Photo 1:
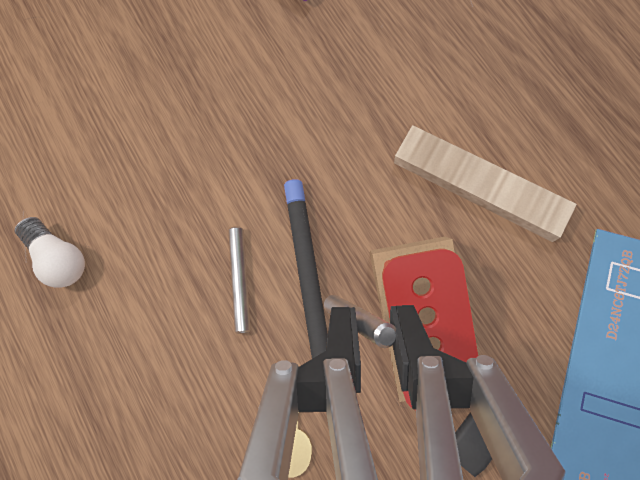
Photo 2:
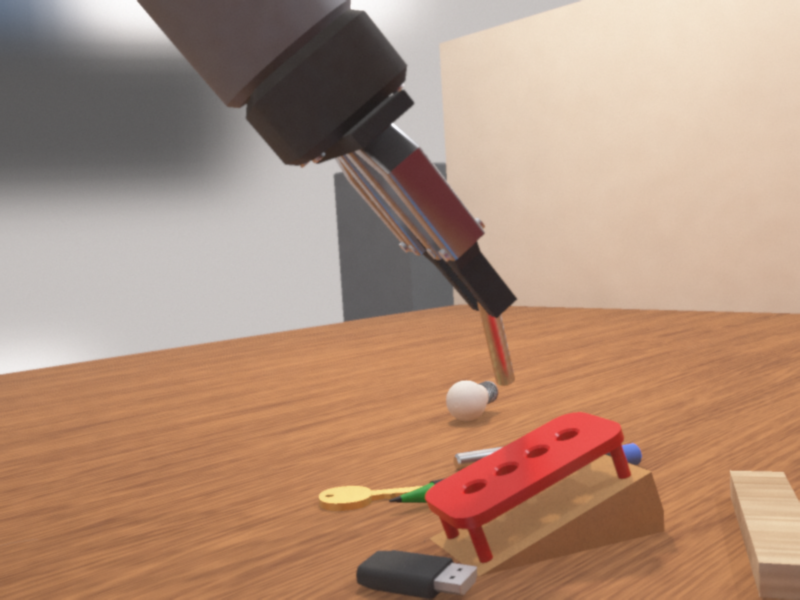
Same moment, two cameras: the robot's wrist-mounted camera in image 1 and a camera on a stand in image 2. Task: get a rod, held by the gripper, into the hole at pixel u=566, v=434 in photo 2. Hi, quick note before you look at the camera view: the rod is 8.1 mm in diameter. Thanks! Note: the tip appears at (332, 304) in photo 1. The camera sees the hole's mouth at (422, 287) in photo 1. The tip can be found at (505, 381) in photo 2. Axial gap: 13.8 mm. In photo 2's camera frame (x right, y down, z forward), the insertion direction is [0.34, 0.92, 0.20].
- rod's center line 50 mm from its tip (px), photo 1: (380, 332)
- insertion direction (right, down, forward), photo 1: [0.00, -0.09, 1.00]
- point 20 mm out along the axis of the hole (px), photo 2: (549, 385)
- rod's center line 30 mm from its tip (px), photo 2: (492, 321)
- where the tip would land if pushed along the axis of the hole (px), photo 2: (516, 411)
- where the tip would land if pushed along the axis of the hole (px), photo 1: (332, 297)

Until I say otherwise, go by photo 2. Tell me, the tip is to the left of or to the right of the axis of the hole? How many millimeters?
left, 15.5 mm

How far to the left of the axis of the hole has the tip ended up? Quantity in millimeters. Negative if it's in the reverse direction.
15.5

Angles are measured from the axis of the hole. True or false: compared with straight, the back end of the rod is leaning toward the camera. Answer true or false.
true

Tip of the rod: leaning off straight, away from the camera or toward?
Away

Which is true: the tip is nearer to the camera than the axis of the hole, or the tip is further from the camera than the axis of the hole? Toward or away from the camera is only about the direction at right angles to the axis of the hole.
further

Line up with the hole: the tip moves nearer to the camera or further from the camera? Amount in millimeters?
nearer, 37.5 mm

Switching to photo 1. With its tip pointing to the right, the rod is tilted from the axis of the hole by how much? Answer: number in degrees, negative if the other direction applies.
-18

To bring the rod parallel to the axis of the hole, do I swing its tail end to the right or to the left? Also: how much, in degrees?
left, 18°
